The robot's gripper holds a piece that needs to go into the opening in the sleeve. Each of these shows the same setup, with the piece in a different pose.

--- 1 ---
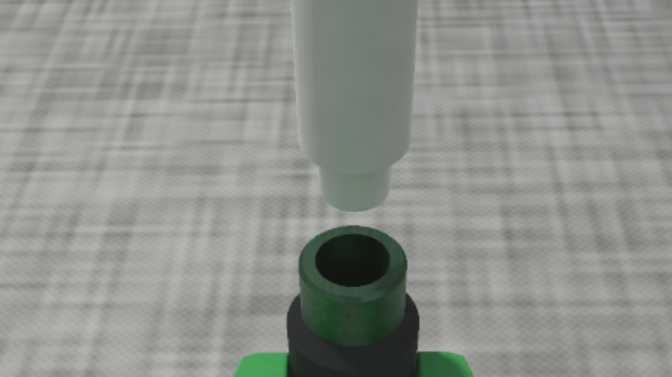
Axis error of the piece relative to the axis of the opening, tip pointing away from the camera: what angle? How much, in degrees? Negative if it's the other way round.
0
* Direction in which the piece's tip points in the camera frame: [0.02, 0.59, 0.81]
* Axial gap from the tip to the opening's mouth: 8.0 mm

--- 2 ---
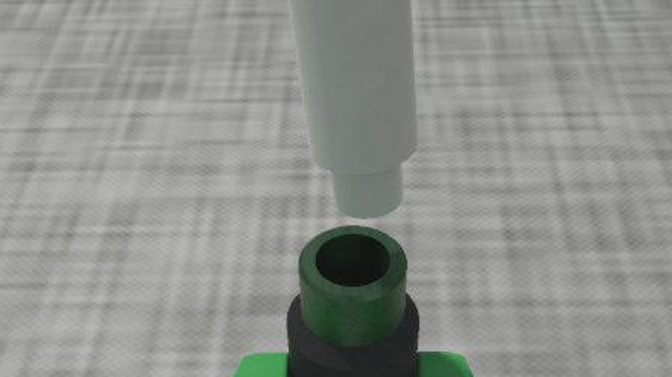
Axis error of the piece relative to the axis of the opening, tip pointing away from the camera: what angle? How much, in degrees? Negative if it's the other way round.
-8
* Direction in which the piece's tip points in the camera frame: [0.11, 0.69, 0.71]
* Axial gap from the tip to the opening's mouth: 6.2 mm

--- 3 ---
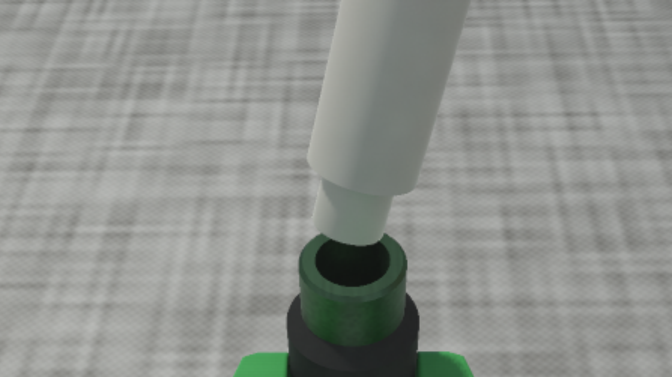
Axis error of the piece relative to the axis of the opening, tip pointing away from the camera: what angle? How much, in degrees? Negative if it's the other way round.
-16
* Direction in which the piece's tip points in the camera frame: [-0.22, 0.76, 0.61]
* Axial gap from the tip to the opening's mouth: 7.2 mm

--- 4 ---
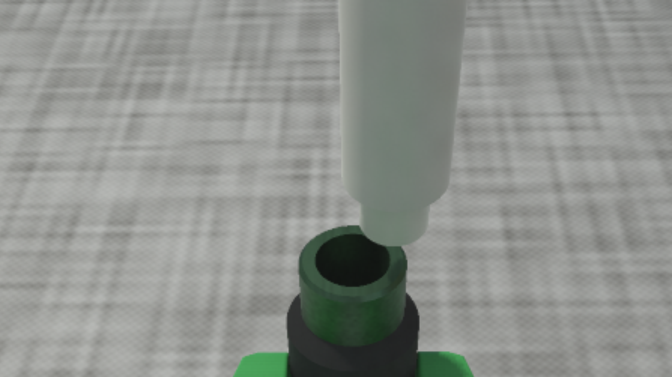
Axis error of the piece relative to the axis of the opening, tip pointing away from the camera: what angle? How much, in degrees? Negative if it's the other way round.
0
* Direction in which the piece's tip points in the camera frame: [0.02, 0.59, 0.81]
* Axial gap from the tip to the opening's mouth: 4.5 mm

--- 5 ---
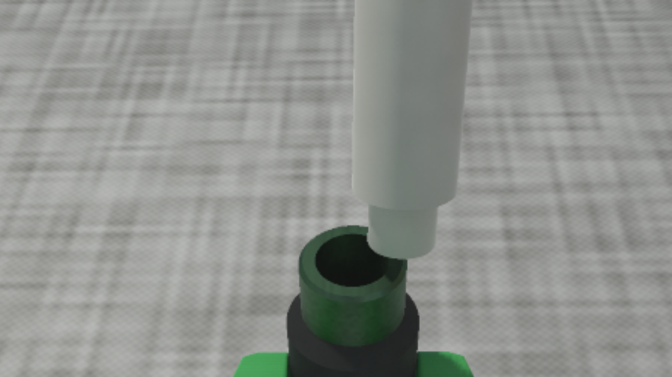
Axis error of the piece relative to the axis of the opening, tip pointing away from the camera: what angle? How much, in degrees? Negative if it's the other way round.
-17
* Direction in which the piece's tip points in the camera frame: [0.00, 0.80, 0.61]
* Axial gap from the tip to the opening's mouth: 2.2 mm

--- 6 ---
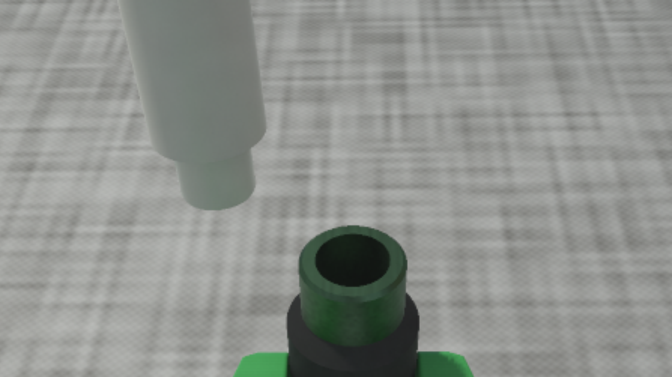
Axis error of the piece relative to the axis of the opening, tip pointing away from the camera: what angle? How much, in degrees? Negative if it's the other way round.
-7
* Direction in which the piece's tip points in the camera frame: [0.07, 0.67, 0.73]
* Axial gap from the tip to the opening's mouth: 10.7 mm

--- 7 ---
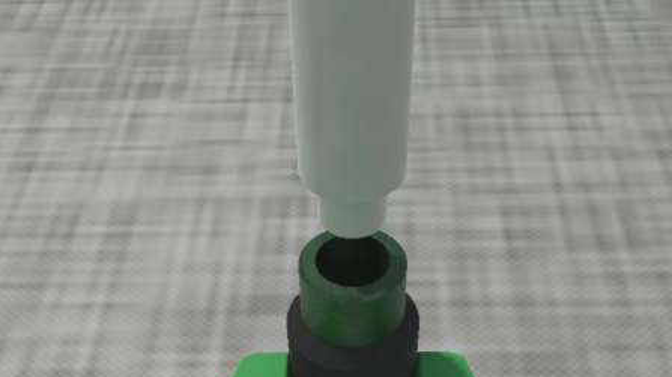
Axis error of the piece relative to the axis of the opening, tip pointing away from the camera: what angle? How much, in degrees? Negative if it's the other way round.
0
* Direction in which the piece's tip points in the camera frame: [0.02, 0.59, 0.81]
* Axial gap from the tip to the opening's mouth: 5.2 mm
